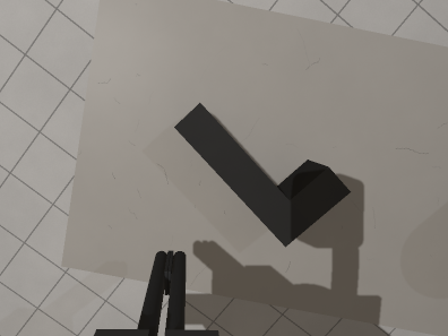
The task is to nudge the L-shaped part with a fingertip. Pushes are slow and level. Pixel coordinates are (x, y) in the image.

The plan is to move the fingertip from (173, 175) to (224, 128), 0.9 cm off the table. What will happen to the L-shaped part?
It slides, and turns clockwise by about 25° (seen from above).
